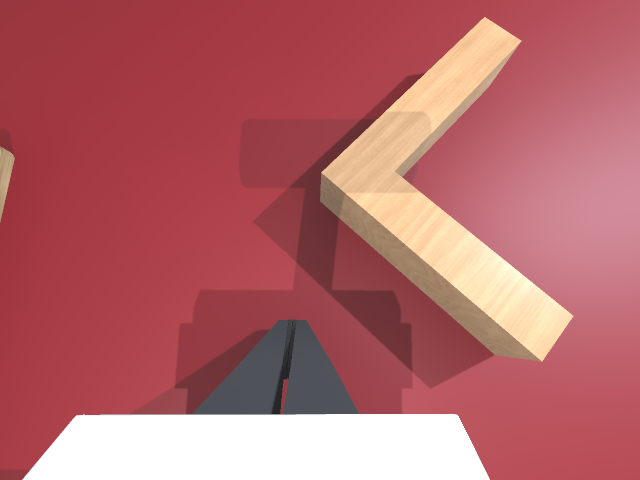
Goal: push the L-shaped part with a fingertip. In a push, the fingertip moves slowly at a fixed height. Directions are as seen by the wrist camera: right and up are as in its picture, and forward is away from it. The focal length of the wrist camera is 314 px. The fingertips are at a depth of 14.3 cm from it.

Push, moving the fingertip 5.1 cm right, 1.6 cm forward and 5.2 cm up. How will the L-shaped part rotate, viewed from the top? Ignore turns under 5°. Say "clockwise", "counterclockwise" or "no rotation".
no rotation

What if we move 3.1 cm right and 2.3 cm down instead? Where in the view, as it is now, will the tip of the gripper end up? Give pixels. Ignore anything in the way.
[360, 375]
